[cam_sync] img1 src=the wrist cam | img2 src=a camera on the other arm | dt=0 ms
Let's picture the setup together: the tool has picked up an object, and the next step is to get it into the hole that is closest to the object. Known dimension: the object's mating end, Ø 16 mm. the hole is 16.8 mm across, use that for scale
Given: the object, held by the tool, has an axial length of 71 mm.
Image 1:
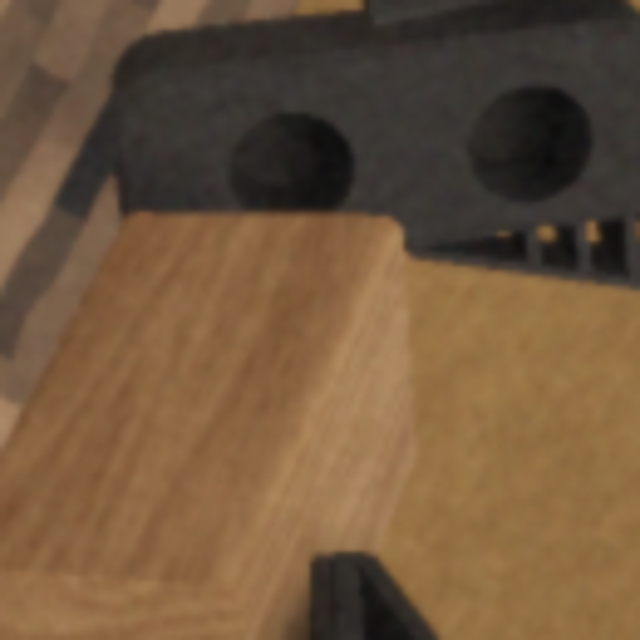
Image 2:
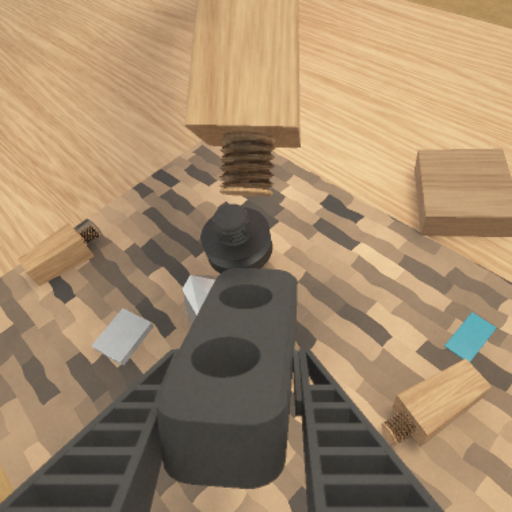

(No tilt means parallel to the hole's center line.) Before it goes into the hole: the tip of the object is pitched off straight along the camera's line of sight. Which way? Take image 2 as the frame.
Toward the lens

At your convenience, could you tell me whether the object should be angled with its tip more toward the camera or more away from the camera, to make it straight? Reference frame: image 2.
Away

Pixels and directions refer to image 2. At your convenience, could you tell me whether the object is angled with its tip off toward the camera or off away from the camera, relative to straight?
Toward

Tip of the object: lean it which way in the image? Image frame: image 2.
Right

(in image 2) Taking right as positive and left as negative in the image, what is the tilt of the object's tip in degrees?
-3°

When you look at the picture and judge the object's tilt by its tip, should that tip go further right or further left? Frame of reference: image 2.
The tip should go further right.

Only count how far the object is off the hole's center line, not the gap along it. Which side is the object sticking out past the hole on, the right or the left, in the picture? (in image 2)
right

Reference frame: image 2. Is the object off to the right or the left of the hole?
It's off to the right.

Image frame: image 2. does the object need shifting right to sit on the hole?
no

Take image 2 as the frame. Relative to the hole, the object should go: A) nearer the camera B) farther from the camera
A

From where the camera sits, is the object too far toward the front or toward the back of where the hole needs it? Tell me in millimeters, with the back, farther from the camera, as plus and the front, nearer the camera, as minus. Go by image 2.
+2 mm
